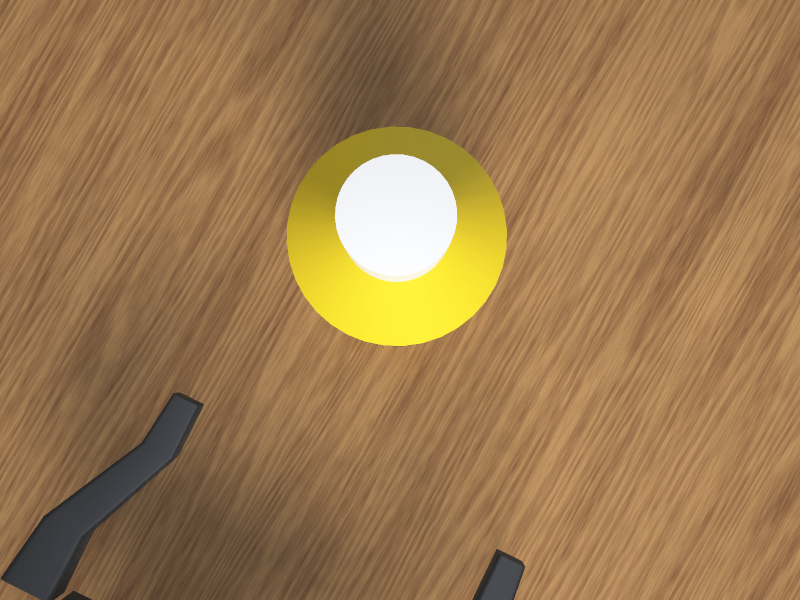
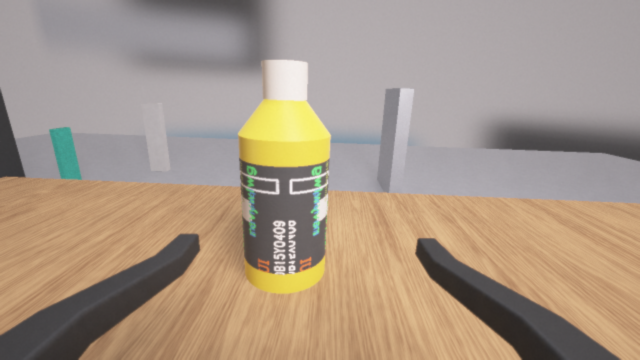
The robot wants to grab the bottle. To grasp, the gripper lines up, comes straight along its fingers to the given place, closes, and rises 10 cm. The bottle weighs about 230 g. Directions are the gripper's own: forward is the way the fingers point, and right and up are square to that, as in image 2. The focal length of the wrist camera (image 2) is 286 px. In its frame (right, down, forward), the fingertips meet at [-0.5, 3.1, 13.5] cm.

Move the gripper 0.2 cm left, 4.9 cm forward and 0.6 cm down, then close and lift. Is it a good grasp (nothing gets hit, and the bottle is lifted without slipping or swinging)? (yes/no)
no

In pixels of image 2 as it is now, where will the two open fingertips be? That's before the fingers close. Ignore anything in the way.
[226, 211] and [385, 214]
